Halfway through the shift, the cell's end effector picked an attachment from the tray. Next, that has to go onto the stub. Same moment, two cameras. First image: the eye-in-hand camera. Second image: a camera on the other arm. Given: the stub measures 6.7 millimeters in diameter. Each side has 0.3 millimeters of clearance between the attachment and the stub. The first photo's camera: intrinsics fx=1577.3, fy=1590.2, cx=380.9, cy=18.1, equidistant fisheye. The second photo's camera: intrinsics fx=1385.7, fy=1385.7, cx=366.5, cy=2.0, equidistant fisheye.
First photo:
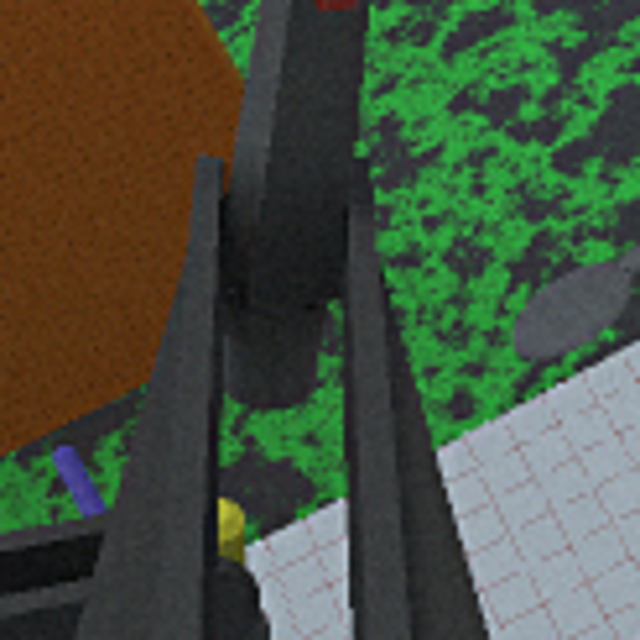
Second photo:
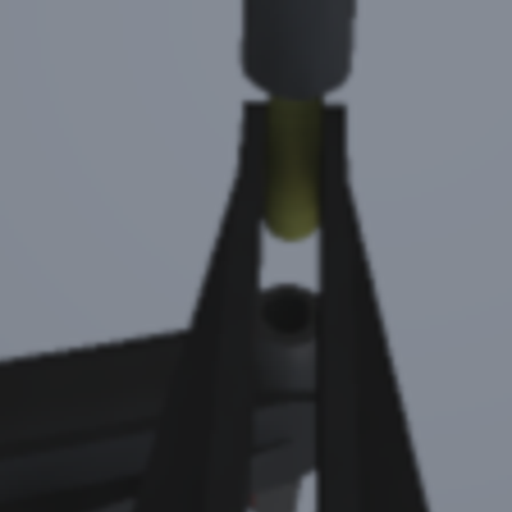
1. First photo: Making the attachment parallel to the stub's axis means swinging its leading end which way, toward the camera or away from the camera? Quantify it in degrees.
0°
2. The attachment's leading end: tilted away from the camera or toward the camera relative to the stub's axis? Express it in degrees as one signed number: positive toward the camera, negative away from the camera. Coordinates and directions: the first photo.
0
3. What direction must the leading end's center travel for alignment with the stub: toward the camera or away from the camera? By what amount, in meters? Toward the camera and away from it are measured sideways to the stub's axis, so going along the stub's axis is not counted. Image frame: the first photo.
0.0020 m toward
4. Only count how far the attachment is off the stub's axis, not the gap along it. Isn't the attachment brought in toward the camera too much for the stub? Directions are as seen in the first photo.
No
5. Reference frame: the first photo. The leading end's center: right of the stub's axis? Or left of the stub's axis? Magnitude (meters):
0.0063 m right
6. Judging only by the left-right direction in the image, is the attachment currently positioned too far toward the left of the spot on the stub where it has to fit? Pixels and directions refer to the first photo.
No
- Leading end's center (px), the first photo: (267, 376)
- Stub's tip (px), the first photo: (217, 512)
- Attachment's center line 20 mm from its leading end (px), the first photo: (283, 248)
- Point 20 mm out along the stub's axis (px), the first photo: (212, 406)
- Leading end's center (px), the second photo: (288, 313)
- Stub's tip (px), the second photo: (290, 232)
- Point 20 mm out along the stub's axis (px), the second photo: (287, 335)
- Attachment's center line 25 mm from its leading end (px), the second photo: (281, 409)
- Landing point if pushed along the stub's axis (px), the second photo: (292, 196)
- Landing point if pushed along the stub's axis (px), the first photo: (268, 498)
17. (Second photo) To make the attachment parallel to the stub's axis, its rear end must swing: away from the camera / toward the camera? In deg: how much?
5° toward
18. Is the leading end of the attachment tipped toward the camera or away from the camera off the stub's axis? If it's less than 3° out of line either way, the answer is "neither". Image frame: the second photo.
Toward
